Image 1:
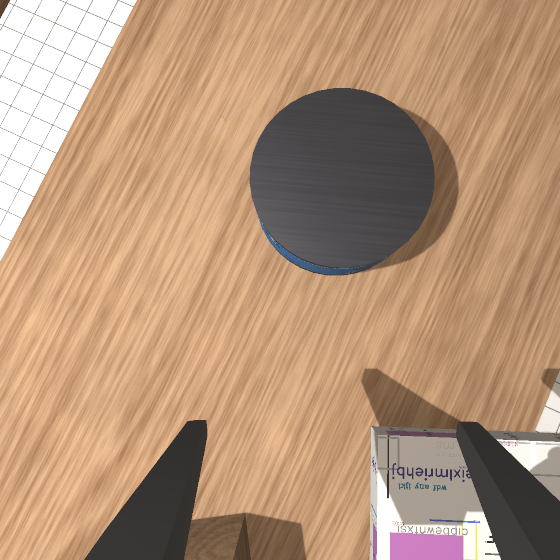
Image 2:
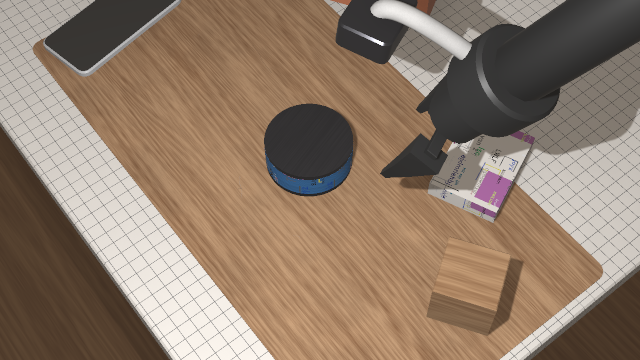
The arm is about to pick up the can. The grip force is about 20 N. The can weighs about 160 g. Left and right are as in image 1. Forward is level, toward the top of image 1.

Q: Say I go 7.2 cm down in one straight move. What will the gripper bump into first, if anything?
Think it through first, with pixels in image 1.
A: Path of the gripper's tip: [331, 427] to [317, 391]
Height above the table: 11.2 cm to 4.0 cm
Nothing is in the way.
Answer: Nothing
